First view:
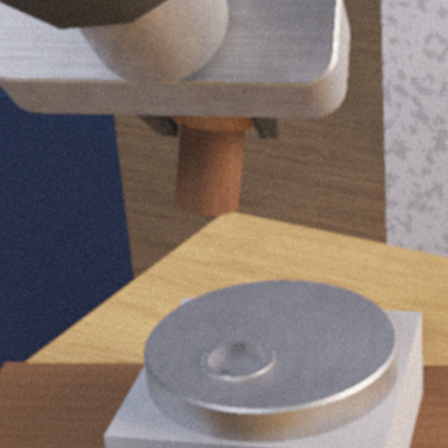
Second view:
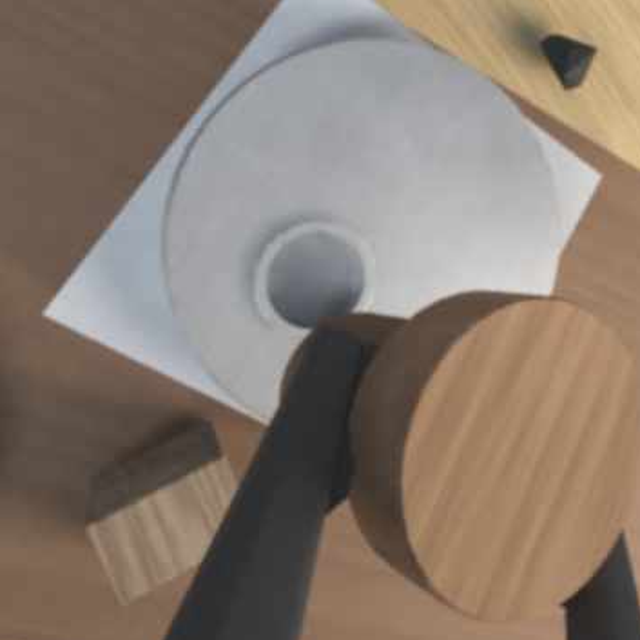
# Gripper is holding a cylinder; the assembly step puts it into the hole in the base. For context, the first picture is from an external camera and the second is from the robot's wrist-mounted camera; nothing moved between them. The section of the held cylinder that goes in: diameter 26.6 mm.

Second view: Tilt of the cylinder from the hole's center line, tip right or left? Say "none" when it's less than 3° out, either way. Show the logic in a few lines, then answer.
Tip at [354, 388]
50 mm back along its center line: [524, 447]
If it were straight, that would be at [461, 479]
The difference has a component of 67.0 px right
At about 7.63 px/mm, that's 67.0 / 7.63 = 8.8 mm
Its back end leans asin(8.8 / 50) = 10° that way, so its tip points left
Answer: left

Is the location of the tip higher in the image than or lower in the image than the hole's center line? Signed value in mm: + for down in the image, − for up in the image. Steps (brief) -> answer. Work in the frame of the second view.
Tip at [354, 388], hole at [317, 280]
Gap along the axis ≈ 85.7 mm
Pushed straight in, it lands at [274, 321]
Its miss has a component of 38.8 px down in the image
Scale that way ≈ 3.63 px/mm
Offset = 38.8 / 3.63 = 10.7 mm
Answer: 10.7

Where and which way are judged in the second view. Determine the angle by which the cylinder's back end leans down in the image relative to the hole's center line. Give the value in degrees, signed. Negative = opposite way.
-2

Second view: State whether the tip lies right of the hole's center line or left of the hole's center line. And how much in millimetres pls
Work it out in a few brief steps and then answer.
Tip at [354, 388], hole at [317, 280]
Gap along the axis ≈ 85.7 mm
Pushed straight in, it lands at [274, 321]
Its miss has a component of 41.5 px left
Scale that way ≈ 3.73 px/mm
Offset = 41.5 / 3.73 = 11.1 mm
Answer: 11.1 mm left
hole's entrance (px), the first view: [238, 358]
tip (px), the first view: [206, 204]
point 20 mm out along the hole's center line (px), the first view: [235, 320]
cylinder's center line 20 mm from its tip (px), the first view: [210, 159]
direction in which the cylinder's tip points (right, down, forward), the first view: [-0.14, 0.92, 0.37]
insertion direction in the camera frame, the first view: [0.00, 0.88, 0.48]
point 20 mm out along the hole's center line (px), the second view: [333, 287]
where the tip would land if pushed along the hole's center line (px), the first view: [222, 375]

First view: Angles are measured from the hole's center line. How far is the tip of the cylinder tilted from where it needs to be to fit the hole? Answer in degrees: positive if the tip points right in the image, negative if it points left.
-9°

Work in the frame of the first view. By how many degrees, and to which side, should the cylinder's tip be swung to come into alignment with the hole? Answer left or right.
9 degrees, right
